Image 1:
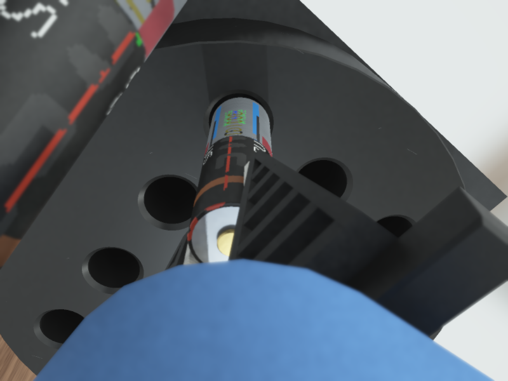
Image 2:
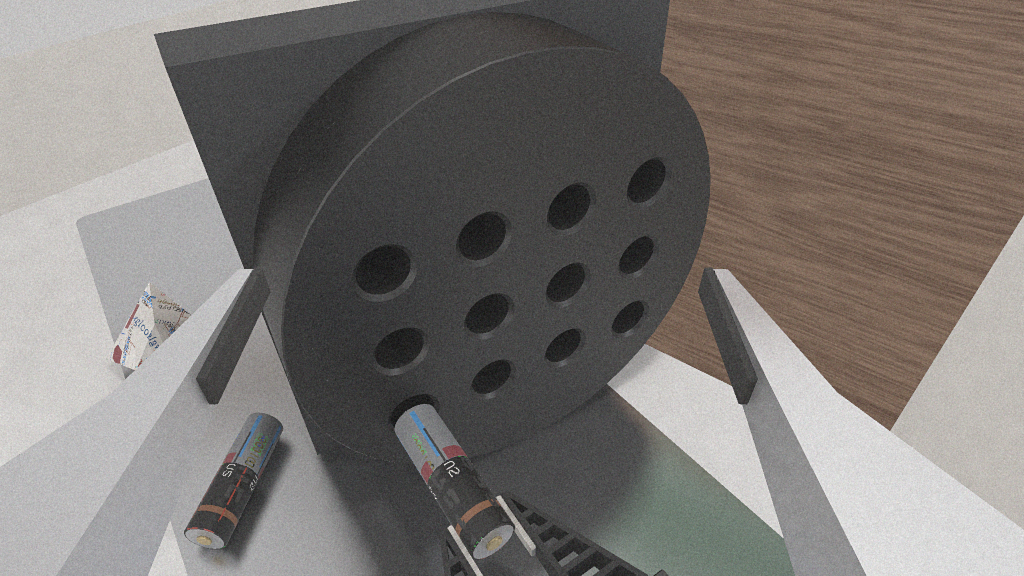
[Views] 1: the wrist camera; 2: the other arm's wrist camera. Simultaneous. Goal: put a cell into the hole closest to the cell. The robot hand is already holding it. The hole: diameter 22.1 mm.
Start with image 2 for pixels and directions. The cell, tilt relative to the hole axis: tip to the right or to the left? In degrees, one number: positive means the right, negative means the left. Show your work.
Tip at (414, 420)
50 mm back along its center line: (468, 503)
If it were straight, that would be at (461, 504)
The difference has a component of 7.1 px to the right
At about 2.47 px/mm, that's 7.1 / 2.47 = 2.9 mm
Its rear end leans asin(2.9 / 50) = 3° that way, so its tip points to the left
Final answer: -3
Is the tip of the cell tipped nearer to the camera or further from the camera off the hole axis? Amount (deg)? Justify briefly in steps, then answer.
Tip at (414, 420)
50 mm back along its center line: (468, 503)
If it were straight, that would be at (461, 504)
The difference has a component of 2.9 px further from the camera
At about 1.2 px/mm, that's 2.9 / 1.2 = 2.4 mm
Its rear end leans asin(2.4 / 50) = 3° that way, so its tip points nearer to the camera
Final answer: nearer, 3 degrees
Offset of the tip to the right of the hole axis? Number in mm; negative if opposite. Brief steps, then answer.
Tip at (414, 420), hole at (414, 414)
Gap along the axis ≈ 3.1 mm
Pushed straight in, it lands at (412, 415)
Its miss has a component of 2.1 px to the left
Scale that way ≈ 2.17 px/mm
Offset = 2.1 / 2.17 = 1.0 mm
Final answer: -1.0
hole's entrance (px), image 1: (238, 124)
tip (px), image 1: (240, 125)
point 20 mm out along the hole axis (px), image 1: (241, 145)
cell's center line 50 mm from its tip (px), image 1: (236, 196)
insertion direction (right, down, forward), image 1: [-0.07, -0.48, 0.87]
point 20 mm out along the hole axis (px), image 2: (431, 445)
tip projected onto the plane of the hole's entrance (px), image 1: (240, 122)
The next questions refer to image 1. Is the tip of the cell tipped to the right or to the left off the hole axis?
right
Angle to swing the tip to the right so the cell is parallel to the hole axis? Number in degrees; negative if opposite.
-4
